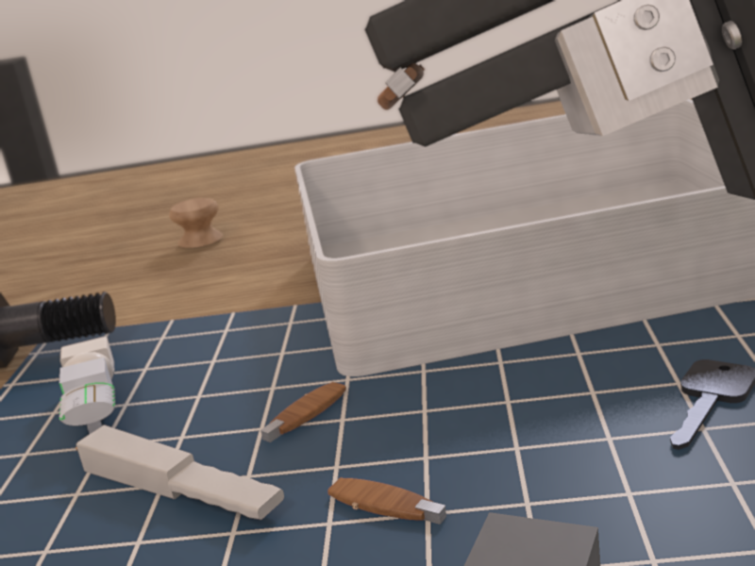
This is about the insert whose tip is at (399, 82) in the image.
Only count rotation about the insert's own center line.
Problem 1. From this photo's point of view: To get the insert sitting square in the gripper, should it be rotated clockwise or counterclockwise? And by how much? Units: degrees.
19.8 deg clockwise
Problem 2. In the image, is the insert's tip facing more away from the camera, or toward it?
toward
